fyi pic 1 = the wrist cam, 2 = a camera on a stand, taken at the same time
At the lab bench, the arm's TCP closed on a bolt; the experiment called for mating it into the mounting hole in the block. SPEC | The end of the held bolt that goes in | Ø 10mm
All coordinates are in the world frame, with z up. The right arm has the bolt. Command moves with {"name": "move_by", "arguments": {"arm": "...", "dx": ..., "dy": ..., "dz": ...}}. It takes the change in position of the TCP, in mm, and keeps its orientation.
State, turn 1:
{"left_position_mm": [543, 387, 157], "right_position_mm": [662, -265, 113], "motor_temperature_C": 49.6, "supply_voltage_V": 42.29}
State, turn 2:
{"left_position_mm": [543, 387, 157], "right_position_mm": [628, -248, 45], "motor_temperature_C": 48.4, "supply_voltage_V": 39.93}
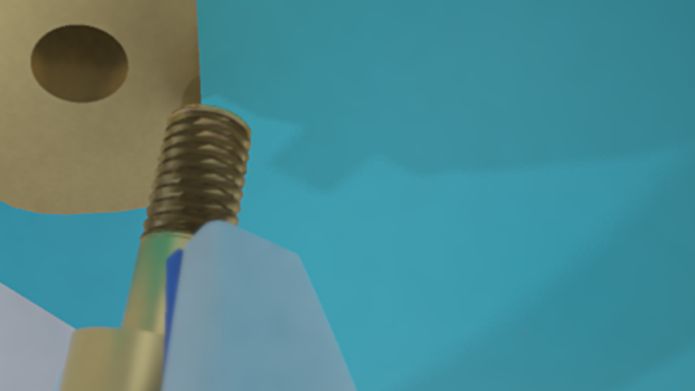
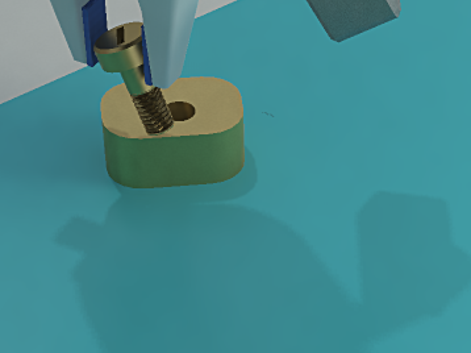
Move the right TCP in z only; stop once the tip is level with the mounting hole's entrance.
{"name": "move_by", "arguments": {"arm": "right", "dx": 0, "dy": 0, "dz": -4}}
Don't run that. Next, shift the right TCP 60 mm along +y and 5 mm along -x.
{"name": "move_by", "arguments": {"arm": "right", "dx": -5, "dy": 60, "dz": 0}}
